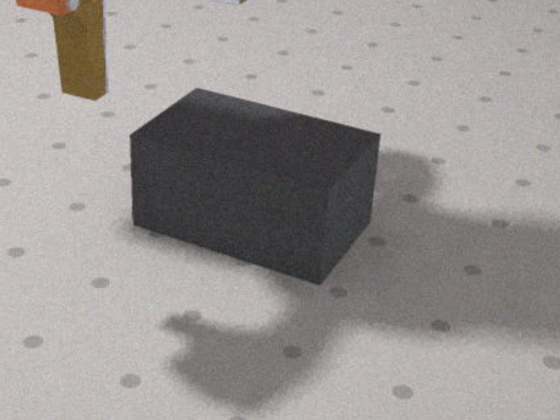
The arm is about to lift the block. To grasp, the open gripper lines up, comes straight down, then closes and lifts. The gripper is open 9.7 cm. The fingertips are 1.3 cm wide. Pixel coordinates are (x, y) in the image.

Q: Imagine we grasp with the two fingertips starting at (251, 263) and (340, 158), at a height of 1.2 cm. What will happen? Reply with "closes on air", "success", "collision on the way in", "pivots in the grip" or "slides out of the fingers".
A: success
